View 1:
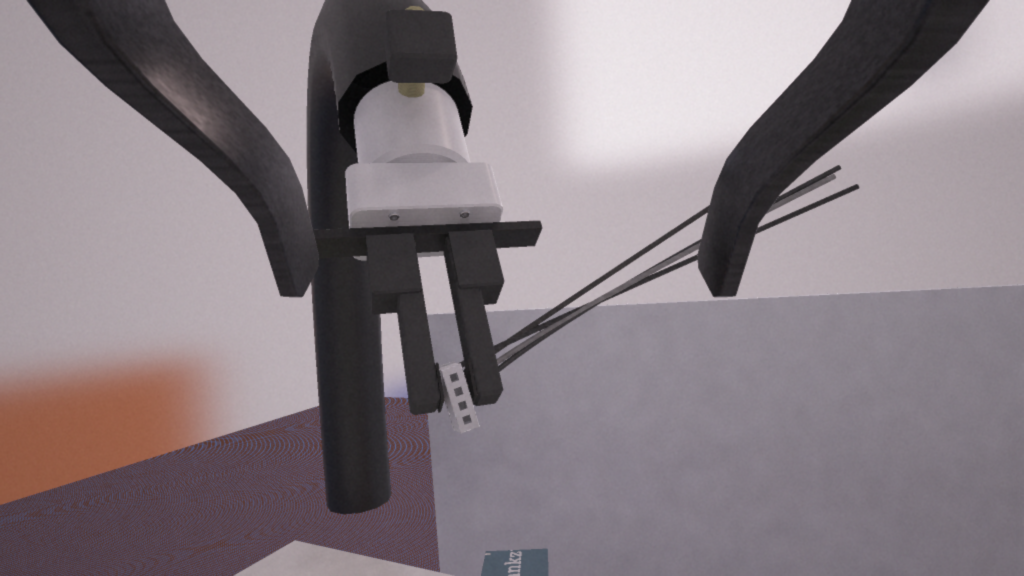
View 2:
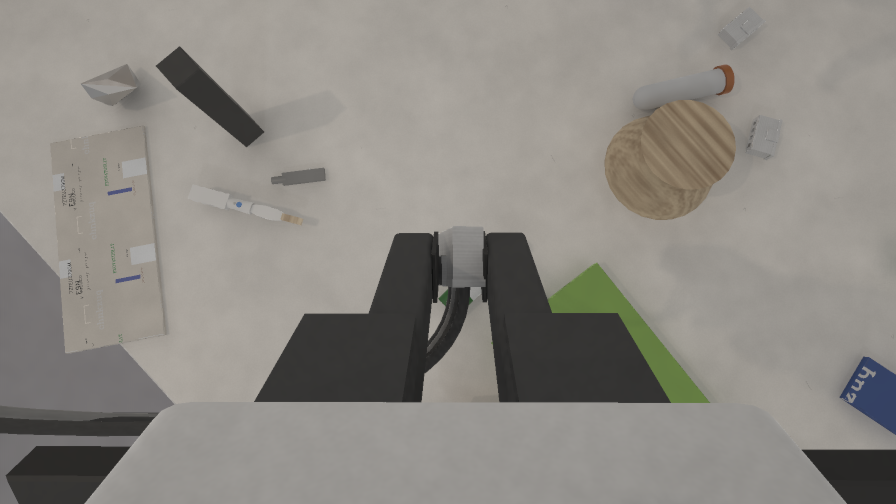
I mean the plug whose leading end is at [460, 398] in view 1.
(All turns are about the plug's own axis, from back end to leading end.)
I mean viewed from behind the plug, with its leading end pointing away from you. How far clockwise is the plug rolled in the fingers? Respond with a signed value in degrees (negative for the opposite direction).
11
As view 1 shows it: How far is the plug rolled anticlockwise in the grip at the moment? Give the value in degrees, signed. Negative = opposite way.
11
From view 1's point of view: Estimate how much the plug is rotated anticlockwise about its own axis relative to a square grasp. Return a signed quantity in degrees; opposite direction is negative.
11
